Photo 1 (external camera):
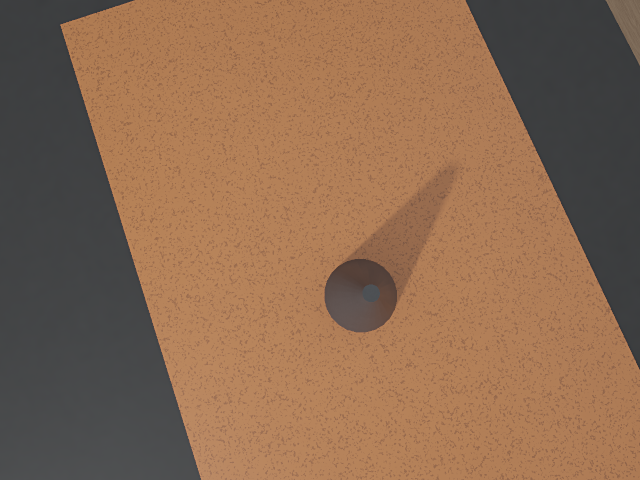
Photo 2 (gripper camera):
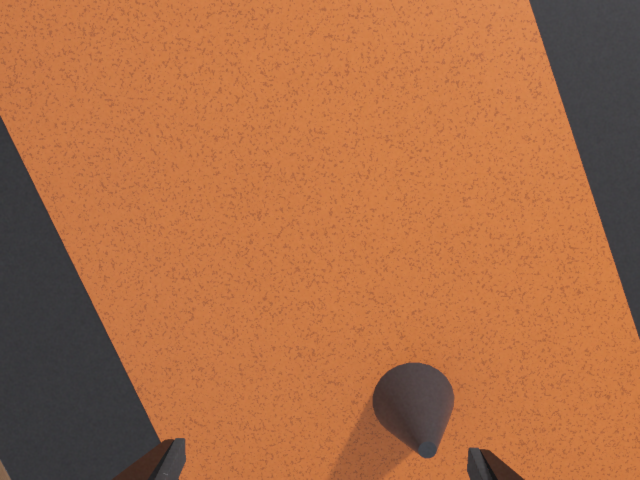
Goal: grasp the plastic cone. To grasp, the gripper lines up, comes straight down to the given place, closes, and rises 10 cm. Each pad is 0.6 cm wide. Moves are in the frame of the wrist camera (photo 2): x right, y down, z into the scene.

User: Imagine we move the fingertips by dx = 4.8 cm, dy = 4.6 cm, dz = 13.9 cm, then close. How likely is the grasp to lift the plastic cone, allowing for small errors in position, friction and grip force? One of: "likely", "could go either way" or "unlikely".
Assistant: likely

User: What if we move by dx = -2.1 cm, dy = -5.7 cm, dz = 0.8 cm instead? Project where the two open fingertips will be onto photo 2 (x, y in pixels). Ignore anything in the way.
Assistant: [111, 208] and [375, 214]

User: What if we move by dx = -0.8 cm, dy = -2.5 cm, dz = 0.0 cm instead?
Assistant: [153, 342] and [434, 350]
